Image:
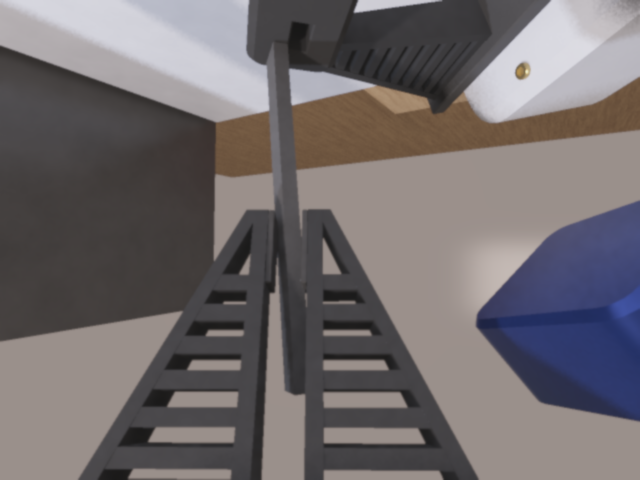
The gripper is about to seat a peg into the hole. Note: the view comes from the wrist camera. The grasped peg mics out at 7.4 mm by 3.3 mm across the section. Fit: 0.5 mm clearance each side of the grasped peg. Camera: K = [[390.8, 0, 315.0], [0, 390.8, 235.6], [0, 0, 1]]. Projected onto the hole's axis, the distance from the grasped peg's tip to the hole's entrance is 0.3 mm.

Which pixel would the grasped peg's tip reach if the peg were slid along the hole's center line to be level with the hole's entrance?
[276, 52]
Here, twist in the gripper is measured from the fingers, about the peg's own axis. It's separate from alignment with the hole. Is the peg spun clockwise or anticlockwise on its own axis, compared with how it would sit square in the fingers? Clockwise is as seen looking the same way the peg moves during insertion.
Clockwise
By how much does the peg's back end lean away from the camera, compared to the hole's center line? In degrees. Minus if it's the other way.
0.3
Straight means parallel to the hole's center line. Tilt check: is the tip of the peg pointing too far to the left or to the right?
left
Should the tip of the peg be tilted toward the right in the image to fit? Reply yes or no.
yes
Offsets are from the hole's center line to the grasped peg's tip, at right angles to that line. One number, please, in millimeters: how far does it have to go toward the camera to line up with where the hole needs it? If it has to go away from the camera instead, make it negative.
+5.0 mm
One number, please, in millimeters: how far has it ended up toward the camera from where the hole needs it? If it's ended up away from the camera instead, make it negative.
-5.0 mm
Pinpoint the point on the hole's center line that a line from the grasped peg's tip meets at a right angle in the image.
[299, 39]
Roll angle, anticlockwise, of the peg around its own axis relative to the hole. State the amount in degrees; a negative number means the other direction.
-6.7
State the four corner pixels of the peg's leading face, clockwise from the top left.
[273, 41], [287, 44], [279, 65], [266, 63]
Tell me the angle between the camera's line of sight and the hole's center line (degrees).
49.0°
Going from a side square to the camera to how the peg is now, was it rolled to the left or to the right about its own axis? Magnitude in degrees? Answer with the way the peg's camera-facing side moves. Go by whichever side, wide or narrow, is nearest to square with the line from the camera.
Right, 15.8°
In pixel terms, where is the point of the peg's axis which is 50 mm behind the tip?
[289, 263]
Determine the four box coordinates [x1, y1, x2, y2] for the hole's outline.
[287, 22, 313, 53]
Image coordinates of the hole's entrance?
[299, 38]
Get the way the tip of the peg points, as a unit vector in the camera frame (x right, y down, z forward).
[-0.08, -0.97, 0.23]
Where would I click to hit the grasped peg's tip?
[276, 53]
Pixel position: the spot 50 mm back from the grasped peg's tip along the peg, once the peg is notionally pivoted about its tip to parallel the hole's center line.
[270, 263]
